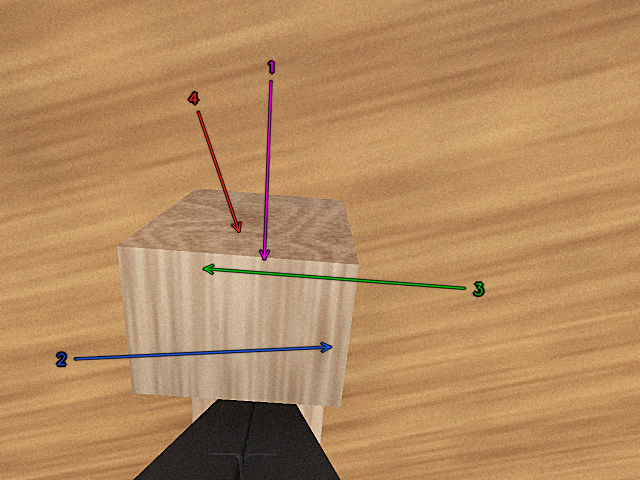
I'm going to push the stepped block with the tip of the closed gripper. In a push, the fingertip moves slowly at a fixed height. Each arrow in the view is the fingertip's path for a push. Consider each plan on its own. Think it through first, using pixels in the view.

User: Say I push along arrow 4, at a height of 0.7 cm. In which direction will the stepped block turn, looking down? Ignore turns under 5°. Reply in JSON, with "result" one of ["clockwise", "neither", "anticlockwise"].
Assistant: Center of mass: [258, 320]
Path: [198, 111] to [238, 231]
The line of the push goes through the center of mass.
That leaves almost no lever to turn it.
Answer: {"result": "neither"}

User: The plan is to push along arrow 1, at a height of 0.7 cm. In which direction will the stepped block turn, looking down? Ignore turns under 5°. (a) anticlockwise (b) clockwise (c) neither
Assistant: Center of mass: [258, 320]
Path: [270, 81] to [264, 258]
The line of the push goes through the center of mass.
That leaves almost no lever to turn it.
Answer: c
